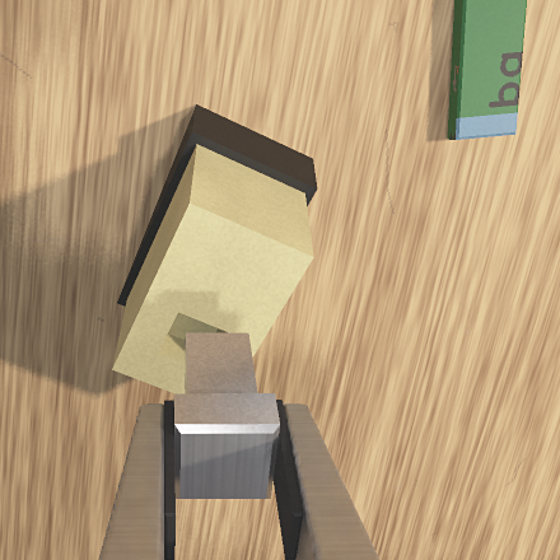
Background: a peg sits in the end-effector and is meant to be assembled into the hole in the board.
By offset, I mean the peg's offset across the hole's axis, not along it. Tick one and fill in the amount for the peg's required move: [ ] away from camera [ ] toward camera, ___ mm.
Away from camera, 13.5 mm

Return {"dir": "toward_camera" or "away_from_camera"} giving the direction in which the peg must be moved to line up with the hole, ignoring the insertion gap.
{"dir": "away_from_camera"}

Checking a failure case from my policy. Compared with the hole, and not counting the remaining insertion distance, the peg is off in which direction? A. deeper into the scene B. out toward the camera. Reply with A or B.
B

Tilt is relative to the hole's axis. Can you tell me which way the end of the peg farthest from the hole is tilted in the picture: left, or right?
Right

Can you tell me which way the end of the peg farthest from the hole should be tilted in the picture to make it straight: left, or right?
Left

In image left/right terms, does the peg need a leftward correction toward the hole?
Yes

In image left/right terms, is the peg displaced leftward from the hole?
No

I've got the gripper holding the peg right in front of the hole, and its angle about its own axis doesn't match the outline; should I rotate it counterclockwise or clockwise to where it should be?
Rotate it 23° clockwise.
